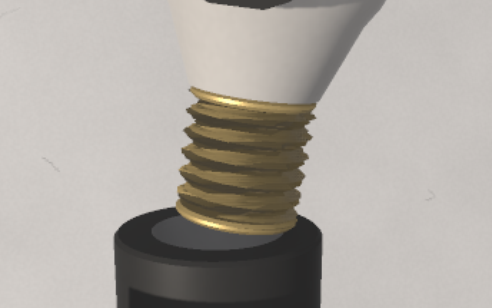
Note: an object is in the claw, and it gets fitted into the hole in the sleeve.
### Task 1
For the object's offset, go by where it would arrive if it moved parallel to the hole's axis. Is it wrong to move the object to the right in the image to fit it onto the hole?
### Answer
Yes
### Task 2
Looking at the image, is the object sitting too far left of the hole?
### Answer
No
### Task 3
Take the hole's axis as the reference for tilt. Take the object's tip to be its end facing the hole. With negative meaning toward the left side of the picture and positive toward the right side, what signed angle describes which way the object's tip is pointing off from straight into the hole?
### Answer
-8°
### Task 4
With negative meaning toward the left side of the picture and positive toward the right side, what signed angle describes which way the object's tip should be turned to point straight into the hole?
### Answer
+8°
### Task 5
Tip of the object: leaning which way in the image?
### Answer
Left
